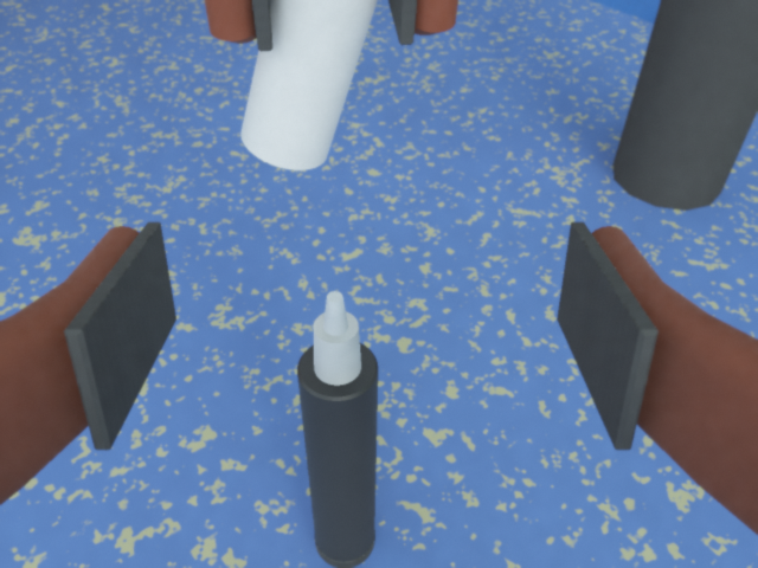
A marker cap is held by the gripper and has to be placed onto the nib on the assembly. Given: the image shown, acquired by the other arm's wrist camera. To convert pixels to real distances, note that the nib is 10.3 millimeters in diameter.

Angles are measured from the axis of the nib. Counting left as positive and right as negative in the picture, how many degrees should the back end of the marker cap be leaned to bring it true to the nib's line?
17°
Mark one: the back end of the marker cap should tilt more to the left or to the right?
left
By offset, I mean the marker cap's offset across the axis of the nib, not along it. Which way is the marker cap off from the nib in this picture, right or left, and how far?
Left, 7.1 mm
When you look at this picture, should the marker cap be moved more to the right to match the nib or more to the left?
right
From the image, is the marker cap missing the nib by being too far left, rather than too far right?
Yes
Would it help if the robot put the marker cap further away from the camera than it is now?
No
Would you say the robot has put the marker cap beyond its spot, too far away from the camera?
Yes
